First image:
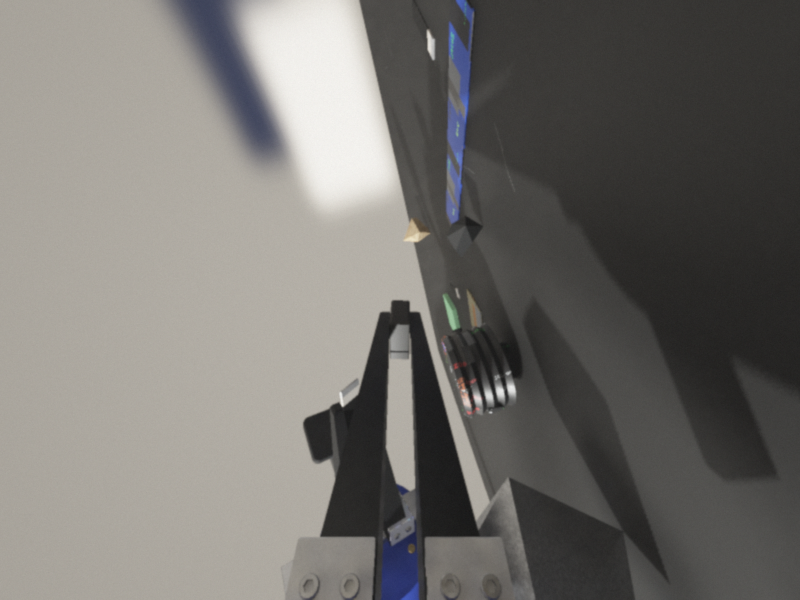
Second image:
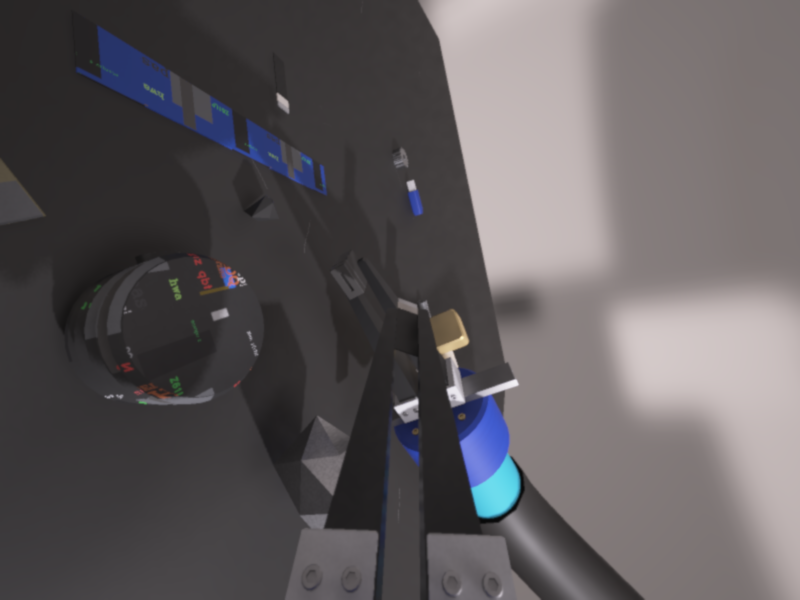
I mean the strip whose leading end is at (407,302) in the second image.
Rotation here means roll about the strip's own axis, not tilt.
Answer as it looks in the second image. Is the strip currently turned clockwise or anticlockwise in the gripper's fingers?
clockwise
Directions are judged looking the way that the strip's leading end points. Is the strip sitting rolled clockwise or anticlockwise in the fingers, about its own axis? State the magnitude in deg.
22° clockwise
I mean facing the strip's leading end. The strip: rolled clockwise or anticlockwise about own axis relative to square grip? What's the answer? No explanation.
anticlockwise
